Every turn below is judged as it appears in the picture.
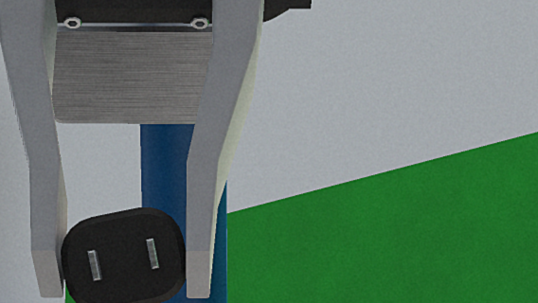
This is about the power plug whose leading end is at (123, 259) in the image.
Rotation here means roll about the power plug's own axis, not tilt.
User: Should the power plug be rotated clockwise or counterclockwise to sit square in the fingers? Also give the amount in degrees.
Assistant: clockwise, 12 degrees
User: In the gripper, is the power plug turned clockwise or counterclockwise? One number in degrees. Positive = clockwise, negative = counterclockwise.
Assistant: -12
